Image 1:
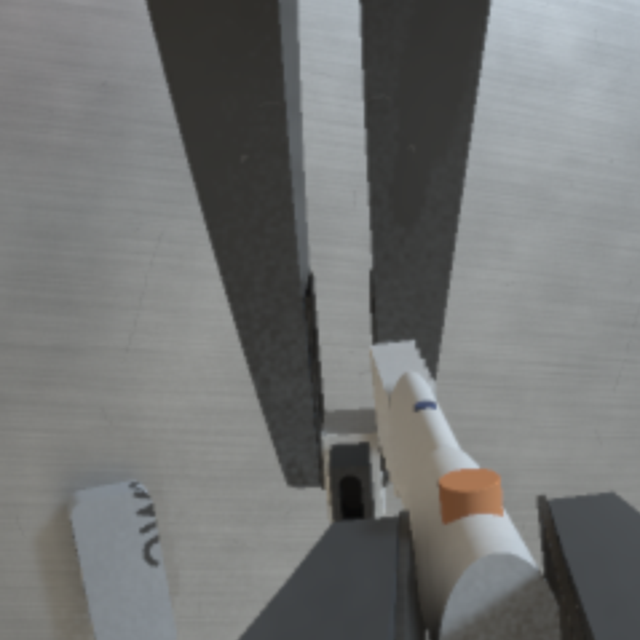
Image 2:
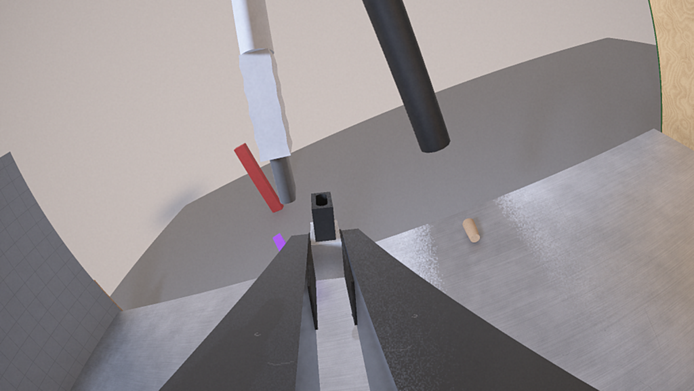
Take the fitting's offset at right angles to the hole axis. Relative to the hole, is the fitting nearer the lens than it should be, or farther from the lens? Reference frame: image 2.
Nearer
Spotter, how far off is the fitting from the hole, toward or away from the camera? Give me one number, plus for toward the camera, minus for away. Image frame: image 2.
+24.8 mm
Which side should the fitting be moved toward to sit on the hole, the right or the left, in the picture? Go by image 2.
right
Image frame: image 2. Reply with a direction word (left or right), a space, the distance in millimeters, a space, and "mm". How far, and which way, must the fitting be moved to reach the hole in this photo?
right 8.7 mm
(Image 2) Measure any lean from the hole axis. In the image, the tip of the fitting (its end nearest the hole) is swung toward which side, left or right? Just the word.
right
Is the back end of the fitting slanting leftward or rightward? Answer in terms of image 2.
It slants leftward.
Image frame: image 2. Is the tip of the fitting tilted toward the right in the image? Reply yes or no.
yes
